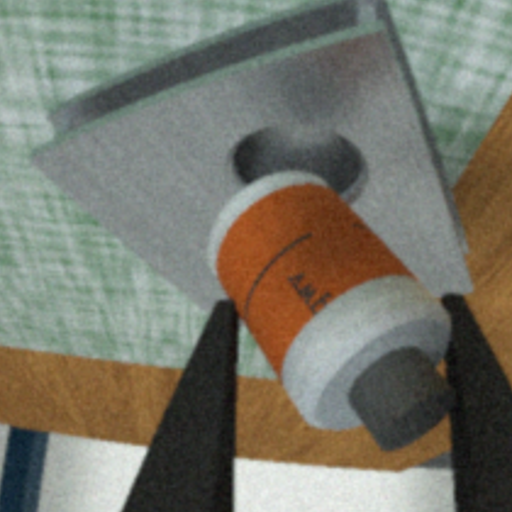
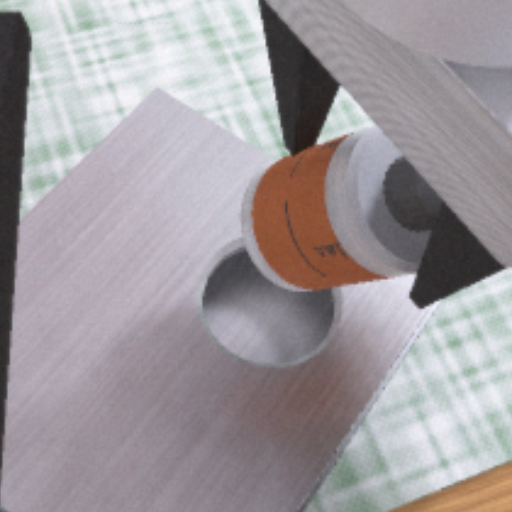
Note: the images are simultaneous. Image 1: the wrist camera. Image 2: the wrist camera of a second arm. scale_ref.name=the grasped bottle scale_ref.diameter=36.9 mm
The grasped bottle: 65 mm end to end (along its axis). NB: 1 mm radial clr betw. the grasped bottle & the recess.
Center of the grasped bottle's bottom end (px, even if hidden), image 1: x=271, y=228
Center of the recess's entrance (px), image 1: x=296, y=175
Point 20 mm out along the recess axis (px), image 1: x=292, y=229
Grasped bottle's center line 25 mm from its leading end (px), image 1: x=319, y=291
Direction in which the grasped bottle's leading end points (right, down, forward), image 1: [-0.50, -0.67, 0.55]
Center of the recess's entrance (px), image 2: x=269, y=297
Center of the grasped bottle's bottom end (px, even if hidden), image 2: x=294, y=224
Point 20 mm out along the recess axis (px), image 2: x=276, y=262
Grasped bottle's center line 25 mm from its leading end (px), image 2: x=346, y=210
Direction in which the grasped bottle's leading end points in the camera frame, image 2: [-0.52, 0.27, 0.81]
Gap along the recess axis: 26.0 mm
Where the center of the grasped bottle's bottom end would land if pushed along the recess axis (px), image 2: x=285, y=271
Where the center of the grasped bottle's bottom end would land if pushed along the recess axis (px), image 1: x=278, y=155

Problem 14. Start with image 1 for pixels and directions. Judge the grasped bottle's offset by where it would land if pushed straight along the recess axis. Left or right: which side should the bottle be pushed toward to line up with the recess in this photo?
right

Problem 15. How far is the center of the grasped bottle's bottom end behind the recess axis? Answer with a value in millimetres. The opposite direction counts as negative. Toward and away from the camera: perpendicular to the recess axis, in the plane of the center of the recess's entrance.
-8.1

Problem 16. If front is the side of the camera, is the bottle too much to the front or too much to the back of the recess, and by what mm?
Too much to the front, 8.1 mm.

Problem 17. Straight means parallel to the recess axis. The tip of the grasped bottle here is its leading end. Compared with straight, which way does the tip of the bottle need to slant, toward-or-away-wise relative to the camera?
Toward the camera

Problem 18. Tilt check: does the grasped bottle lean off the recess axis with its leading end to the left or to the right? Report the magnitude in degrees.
29.8° left

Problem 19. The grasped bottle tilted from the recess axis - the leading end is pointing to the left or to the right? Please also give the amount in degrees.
29.8° left

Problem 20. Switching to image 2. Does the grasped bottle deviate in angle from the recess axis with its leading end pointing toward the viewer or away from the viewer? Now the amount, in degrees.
16.2° away
